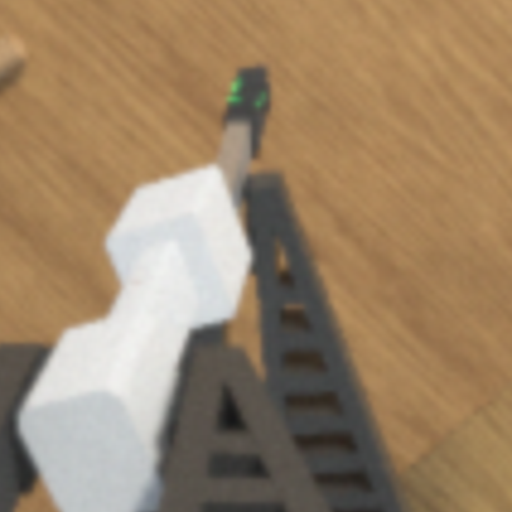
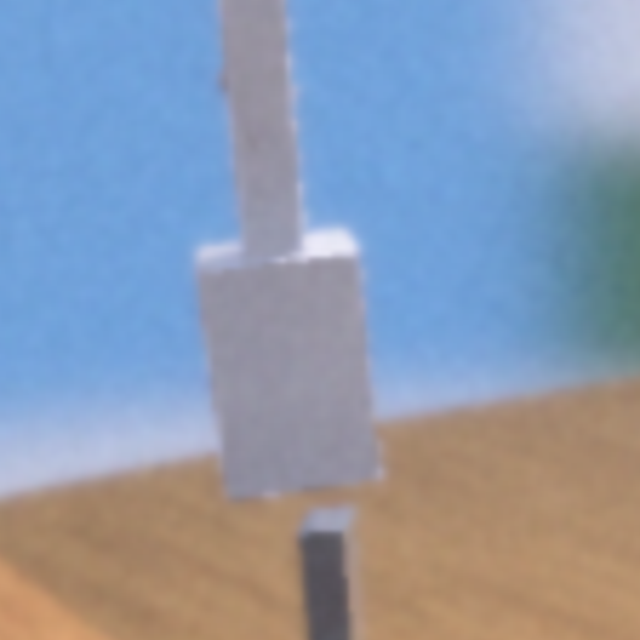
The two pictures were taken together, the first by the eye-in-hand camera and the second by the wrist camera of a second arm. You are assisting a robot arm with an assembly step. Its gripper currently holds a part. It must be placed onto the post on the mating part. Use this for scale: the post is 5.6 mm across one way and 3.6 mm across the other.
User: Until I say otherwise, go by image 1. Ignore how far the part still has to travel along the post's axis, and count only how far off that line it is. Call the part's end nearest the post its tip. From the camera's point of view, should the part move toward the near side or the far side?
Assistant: Toward the far side.

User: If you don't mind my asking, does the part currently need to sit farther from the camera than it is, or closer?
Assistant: farther

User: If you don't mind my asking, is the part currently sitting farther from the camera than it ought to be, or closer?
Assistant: closer

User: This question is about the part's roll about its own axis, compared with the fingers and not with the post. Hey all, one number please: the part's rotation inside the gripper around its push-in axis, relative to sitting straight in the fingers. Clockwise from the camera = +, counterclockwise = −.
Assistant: -18°

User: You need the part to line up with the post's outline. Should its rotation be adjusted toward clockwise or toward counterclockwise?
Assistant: It should be adjusted toward clockwise.

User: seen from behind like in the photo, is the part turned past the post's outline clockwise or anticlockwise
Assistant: anticlockwise

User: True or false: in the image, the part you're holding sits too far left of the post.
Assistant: True

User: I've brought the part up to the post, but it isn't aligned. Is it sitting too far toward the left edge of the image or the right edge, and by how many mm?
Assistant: The left edge, 3.0 mm

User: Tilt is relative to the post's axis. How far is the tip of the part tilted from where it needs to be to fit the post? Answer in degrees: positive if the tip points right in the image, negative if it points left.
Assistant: +3°

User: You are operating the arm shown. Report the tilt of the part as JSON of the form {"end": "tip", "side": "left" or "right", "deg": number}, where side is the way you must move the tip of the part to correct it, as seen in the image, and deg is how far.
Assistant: {"end": "tip", "side": "left", "deg": 3}

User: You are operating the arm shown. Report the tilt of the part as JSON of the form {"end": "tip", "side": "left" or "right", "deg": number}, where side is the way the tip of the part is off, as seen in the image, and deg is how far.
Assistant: {"end": "tip", "side": "right", "deg": 3}
